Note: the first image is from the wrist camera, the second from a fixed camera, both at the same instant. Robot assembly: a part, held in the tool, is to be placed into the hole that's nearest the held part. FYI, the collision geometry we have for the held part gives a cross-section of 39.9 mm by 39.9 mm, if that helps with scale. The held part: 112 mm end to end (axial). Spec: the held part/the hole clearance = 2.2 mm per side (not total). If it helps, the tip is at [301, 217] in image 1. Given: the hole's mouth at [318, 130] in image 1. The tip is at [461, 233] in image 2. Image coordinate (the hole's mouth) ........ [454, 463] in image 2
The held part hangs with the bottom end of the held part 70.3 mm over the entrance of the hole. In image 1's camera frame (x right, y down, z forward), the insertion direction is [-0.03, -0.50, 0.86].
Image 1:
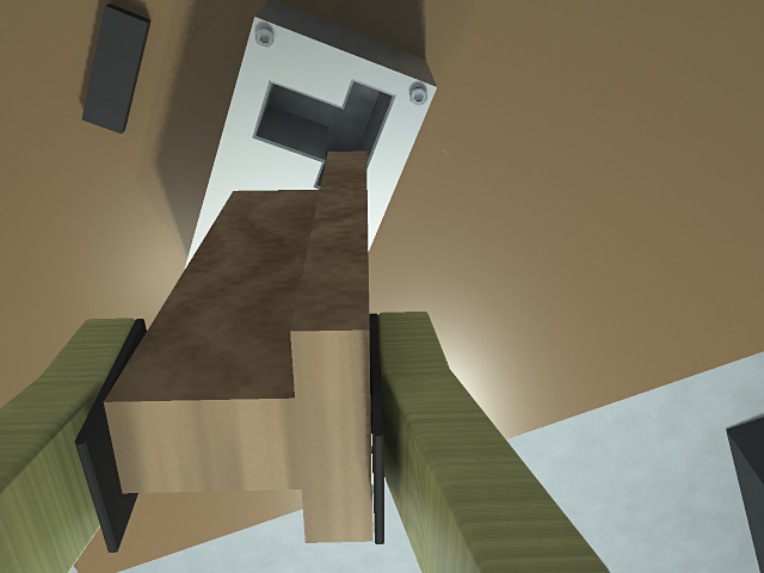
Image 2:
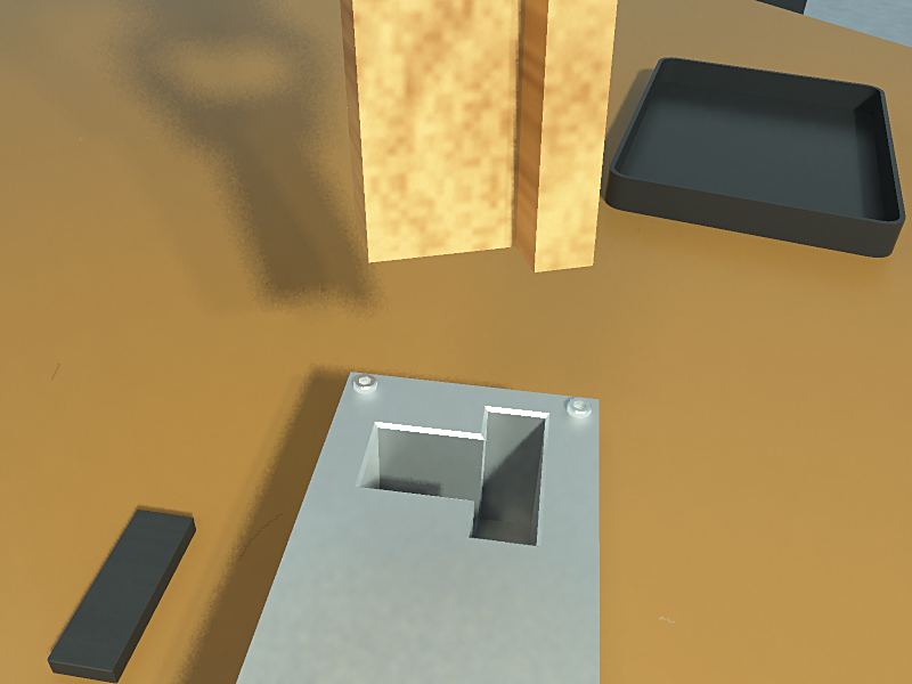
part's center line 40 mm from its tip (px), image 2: [461, 22]
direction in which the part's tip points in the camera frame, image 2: [0.00, 0.85, 0.53]
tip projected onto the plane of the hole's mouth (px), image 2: [450, 478]
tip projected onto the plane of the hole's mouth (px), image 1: [313, 142]
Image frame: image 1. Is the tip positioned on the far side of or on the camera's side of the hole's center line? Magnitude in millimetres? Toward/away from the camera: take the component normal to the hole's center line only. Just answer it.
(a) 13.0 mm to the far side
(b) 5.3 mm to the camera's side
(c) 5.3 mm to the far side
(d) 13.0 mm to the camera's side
c
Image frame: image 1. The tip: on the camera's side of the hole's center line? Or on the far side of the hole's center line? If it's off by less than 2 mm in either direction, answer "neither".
far side
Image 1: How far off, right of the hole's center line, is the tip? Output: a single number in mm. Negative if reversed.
-1.2
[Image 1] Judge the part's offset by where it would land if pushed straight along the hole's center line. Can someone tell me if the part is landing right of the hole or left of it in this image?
It's landing left of it.
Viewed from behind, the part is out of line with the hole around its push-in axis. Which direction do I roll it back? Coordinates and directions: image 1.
Clockwise
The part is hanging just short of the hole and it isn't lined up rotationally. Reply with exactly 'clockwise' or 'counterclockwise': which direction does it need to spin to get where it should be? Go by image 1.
clockwise
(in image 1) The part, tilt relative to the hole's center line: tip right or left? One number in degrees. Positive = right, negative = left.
2
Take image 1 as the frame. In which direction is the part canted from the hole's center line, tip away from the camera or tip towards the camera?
away
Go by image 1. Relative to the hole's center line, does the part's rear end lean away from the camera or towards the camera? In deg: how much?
towards, 6°
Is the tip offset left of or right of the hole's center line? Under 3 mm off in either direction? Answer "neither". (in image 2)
neither
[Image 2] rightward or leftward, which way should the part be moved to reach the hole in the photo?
rightward
